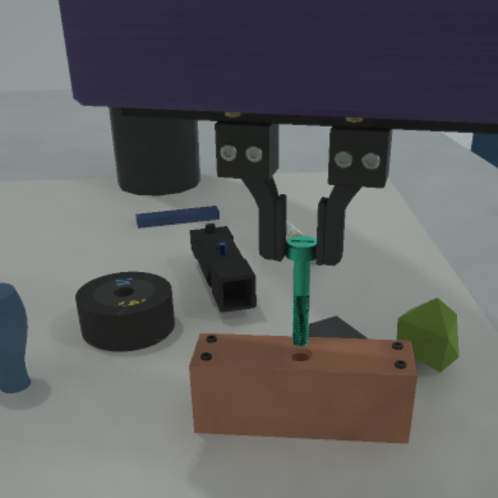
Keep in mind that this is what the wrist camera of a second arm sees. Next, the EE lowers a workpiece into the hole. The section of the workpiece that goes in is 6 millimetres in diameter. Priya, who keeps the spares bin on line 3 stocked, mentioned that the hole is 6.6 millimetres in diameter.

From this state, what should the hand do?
It's lined up and straight, so slide it straight in.
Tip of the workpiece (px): (300, 343)
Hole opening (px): (299, 354)
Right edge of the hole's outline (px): (308, 354)
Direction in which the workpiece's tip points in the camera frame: [0.02, 0.86, 0.52]
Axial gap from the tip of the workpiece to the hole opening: 4.9 mm
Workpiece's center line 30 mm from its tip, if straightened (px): (301, 268)
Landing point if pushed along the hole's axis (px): (299, 354)
